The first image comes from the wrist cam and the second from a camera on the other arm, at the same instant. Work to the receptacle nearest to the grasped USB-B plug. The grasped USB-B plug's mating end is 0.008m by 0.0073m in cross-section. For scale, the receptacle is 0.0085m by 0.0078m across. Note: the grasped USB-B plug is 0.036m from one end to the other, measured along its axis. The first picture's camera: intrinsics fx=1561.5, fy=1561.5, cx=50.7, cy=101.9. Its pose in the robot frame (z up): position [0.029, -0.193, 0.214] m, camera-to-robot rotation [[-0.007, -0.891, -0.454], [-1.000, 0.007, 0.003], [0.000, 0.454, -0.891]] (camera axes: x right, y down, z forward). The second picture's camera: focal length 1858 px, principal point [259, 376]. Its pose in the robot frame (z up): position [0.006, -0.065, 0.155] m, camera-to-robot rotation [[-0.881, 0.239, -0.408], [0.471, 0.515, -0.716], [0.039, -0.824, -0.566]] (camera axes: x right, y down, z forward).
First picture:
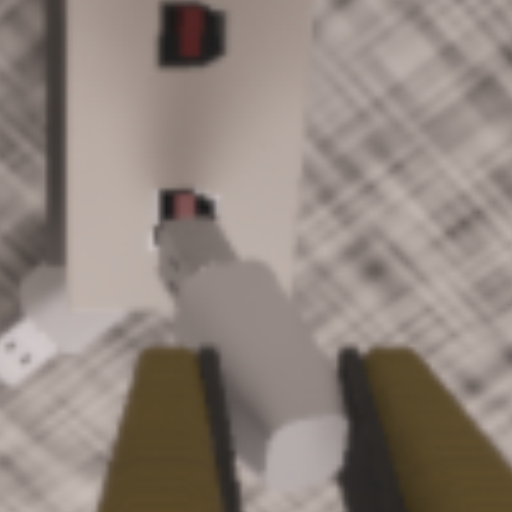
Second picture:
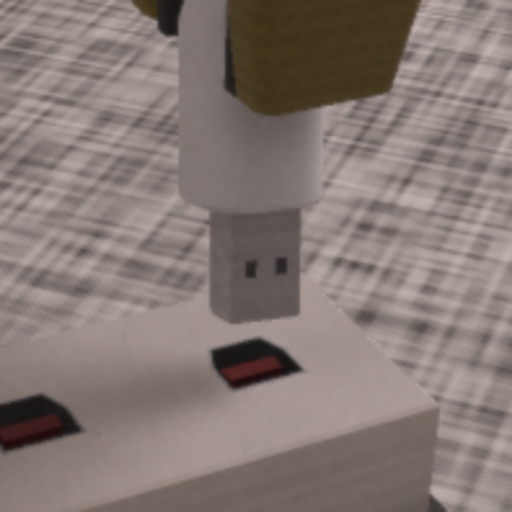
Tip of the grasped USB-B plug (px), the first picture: [186, 241]
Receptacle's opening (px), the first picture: [185, 219]
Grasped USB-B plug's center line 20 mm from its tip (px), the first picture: [247, 349]
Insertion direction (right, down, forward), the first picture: [0.00, -0.45, 0.89]
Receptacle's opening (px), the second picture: [251, 362]
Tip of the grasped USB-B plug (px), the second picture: [248, 312]
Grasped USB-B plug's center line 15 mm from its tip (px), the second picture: [250, 172]
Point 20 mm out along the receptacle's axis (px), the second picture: [259, 199]
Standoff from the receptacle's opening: 6.8 mm
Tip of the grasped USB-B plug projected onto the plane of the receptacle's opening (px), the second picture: [246, 366]
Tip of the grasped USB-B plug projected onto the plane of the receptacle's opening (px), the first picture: [181, 213]

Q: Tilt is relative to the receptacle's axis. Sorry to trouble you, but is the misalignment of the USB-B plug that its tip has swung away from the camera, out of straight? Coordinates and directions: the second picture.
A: No

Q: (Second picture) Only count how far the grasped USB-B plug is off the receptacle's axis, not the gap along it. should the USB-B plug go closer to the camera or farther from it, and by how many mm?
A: farther from the camera, 0.9 mm

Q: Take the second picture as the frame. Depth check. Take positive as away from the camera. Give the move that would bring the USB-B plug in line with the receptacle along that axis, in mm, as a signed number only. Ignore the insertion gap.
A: +0.9

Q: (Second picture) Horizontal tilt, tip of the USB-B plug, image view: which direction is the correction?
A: Left

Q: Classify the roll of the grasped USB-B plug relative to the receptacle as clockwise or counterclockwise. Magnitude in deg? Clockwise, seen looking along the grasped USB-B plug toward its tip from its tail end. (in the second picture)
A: 0 degrees

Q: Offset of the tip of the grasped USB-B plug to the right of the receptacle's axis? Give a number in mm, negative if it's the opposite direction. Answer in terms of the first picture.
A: -0.3

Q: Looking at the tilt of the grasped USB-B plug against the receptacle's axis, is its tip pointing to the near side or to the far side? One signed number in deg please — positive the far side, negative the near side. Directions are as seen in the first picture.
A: -10

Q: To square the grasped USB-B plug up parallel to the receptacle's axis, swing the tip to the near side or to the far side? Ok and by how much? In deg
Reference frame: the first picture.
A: Far side, 10 degrees
